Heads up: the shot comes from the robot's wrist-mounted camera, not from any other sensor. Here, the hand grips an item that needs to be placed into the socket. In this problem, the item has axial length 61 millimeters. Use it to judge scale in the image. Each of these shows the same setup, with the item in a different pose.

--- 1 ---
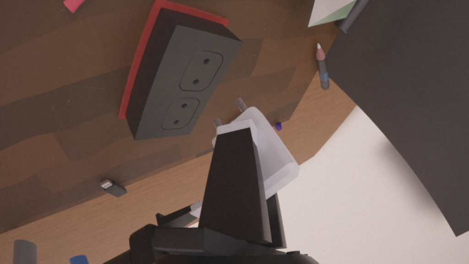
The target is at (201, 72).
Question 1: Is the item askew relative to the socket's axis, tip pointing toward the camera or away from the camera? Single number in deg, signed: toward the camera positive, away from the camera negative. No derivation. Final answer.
-16
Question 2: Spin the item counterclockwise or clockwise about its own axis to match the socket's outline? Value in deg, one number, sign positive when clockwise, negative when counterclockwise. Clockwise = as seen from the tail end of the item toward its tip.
-23
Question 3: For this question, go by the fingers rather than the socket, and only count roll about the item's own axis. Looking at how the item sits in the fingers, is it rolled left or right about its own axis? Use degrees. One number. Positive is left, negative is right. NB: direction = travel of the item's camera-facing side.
14
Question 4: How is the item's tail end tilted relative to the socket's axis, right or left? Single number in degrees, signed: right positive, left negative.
-5

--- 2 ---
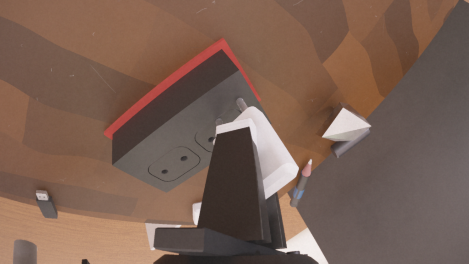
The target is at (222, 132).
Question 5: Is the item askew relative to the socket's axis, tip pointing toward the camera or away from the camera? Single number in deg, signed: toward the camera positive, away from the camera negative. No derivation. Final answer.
-2
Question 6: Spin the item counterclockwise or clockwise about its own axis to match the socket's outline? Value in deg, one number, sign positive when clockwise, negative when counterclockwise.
14
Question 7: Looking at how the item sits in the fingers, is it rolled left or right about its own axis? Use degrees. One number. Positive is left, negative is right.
18
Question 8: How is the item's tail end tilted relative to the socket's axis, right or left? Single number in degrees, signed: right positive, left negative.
-2

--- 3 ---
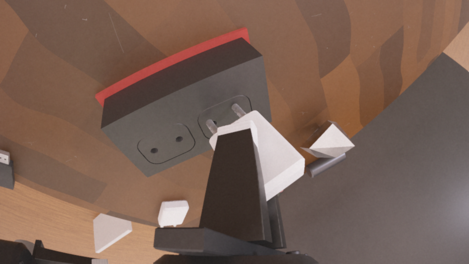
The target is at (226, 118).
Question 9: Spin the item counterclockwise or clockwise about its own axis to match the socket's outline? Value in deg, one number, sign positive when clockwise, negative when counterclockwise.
2
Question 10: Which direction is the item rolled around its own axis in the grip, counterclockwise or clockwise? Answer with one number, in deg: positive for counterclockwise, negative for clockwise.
-9
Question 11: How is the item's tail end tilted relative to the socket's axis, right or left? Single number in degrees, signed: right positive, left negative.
8
